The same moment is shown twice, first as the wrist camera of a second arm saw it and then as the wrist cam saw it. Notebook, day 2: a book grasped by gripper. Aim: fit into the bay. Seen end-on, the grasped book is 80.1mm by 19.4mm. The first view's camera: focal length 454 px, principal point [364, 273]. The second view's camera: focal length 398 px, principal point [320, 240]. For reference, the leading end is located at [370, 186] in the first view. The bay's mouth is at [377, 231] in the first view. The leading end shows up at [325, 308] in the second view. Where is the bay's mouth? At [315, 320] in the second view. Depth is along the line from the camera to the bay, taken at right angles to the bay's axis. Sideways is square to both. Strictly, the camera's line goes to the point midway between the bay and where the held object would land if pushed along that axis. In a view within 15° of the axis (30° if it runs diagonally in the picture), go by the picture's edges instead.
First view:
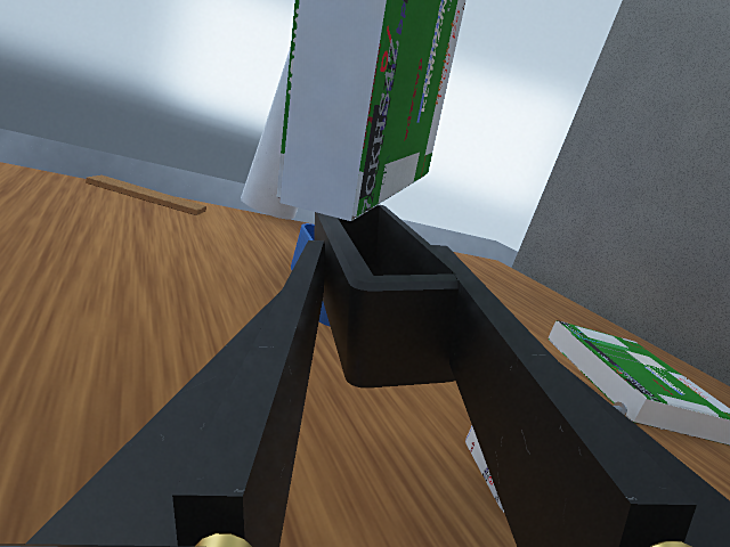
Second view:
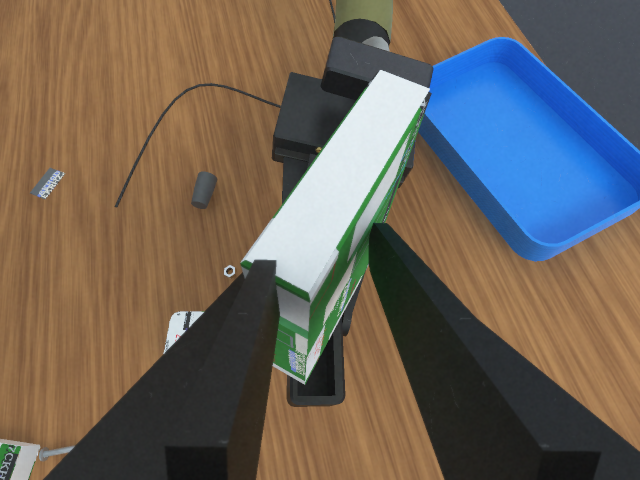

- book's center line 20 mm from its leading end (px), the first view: [382, 116]
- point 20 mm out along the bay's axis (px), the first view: [381, 167]
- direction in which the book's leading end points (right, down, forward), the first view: [-0.16, 0.91, 0.38]
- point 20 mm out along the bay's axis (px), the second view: [320, 311]
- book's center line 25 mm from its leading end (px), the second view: [328, 291]
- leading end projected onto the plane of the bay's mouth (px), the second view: [321, 315]
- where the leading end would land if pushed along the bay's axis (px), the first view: [367, 233]
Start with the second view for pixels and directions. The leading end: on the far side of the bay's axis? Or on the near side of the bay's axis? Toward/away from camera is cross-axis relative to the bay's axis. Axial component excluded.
far side
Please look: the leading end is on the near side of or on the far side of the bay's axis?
far side
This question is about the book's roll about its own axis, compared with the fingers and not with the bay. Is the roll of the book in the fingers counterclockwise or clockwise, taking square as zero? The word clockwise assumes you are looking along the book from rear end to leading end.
clockwise
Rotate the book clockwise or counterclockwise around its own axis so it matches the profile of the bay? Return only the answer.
counterclockwise
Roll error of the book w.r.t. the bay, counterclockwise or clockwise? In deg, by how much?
30° clockwise
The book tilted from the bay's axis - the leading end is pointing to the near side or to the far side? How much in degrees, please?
0°
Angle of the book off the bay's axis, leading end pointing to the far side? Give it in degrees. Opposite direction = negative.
0
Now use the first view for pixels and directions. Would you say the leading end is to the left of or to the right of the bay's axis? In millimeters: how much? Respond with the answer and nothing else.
2.9 mm left
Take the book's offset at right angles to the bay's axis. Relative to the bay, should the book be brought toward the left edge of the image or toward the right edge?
It should be brought toward the right edge.
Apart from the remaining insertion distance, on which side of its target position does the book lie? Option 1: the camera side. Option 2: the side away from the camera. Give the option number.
1
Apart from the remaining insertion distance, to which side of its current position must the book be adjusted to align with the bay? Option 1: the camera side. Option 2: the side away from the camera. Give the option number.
2
